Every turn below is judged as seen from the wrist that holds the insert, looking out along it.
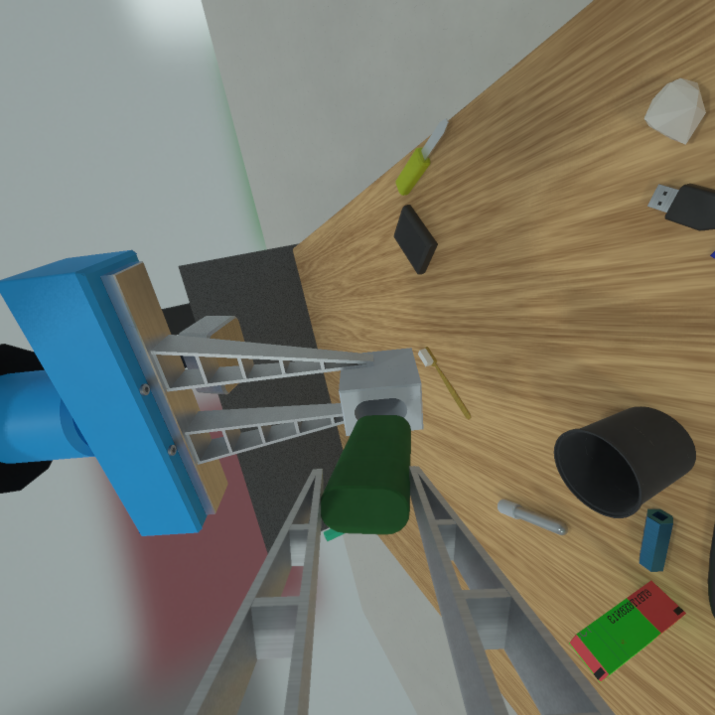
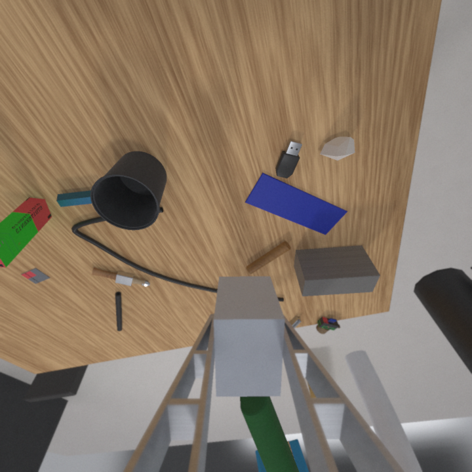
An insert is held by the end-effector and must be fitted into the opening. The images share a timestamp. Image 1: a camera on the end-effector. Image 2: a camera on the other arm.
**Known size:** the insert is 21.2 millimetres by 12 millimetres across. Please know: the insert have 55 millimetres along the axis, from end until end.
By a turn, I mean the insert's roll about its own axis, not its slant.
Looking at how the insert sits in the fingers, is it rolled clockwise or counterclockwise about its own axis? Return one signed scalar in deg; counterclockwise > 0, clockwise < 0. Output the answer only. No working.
2.7

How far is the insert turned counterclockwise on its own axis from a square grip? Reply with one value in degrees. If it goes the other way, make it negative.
2.7
